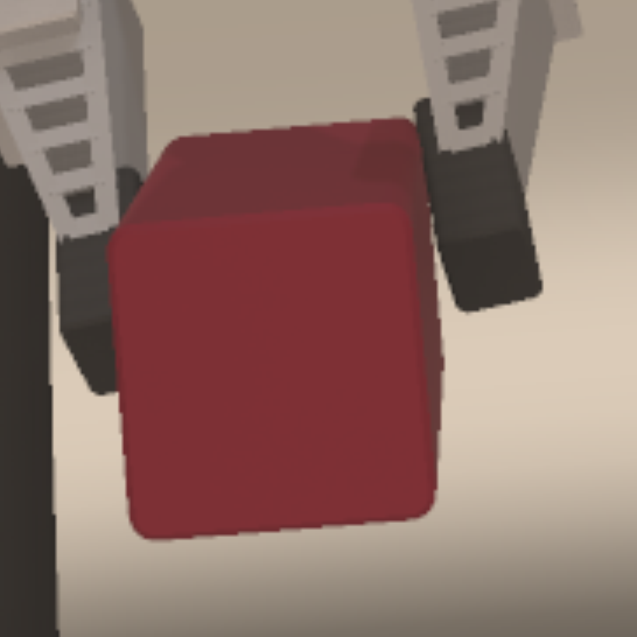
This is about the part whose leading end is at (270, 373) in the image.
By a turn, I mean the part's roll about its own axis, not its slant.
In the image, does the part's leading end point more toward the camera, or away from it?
Toward
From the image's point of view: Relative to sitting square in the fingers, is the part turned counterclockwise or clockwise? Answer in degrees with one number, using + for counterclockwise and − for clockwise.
-8
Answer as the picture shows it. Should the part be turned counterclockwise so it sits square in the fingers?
Yes
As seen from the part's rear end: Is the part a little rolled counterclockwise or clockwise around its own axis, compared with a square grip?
Counterclockwise
